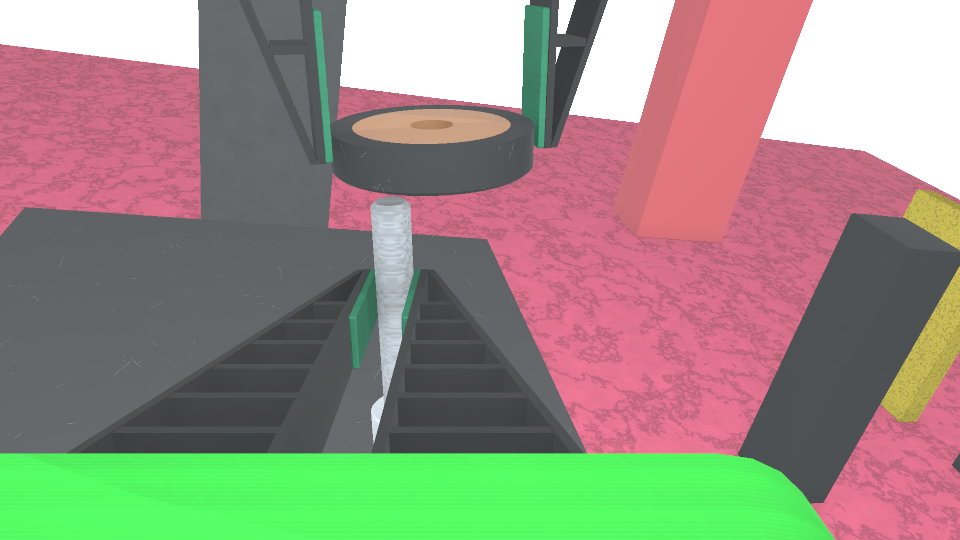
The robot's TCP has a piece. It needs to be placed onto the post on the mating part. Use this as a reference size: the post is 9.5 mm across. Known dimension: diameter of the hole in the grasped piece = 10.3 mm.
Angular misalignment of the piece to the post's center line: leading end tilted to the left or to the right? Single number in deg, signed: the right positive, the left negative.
0

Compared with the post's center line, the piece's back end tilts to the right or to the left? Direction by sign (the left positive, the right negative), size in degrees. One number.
0

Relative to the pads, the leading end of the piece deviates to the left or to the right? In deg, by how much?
Right, 1°

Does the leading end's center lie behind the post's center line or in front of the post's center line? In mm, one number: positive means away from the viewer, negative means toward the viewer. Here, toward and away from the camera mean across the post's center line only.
+3.7

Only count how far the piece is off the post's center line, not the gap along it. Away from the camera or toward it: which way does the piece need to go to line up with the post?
toward

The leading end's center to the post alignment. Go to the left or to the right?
Left

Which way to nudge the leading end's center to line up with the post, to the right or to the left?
Left
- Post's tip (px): (390, 201)
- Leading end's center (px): (433, 165)
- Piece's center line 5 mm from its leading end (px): (432, 145)
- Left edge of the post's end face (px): (375, 201)
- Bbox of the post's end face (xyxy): [375, 196, 405, 205]
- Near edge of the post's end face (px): (390, 205)
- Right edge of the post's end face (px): (405, 200)
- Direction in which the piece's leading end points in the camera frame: [0.01, 0.91, 0.41]
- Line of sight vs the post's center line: 72°
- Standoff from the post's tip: 7.3 mm
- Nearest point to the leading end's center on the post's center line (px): (388, 171)
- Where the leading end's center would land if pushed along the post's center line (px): (434, 194)
